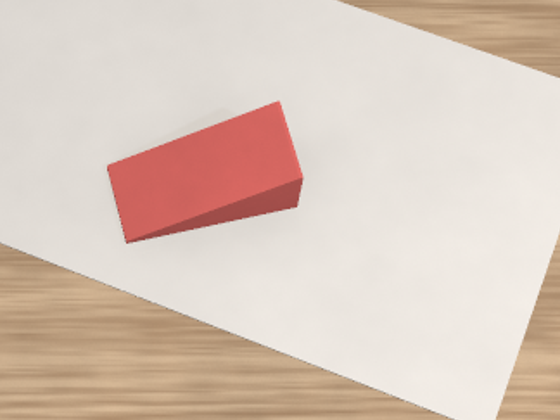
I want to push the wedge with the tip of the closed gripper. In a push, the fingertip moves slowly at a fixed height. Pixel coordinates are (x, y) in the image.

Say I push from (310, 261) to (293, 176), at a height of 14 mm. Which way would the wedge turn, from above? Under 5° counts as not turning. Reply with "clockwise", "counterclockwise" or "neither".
counterclockwise
